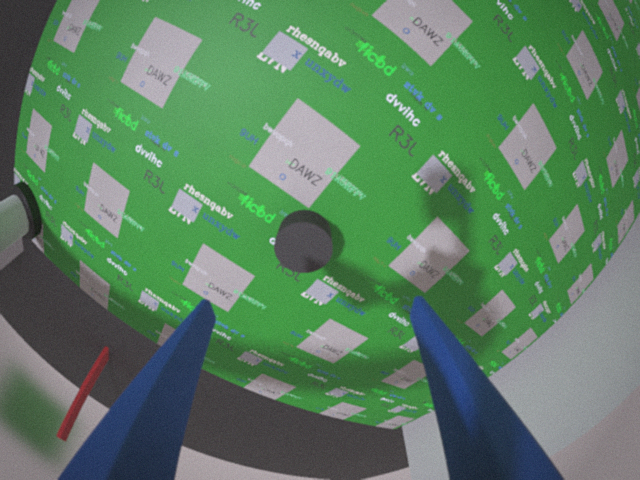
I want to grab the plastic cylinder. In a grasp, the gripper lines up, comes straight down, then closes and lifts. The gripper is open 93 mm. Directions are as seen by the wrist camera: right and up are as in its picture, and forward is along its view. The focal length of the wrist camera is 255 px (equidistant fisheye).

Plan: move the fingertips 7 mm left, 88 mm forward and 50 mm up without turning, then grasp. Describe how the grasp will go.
It slips out as the fingers close.

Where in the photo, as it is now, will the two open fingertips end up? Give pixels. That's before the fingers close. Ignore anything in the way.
[248, 218] and [365, 215]
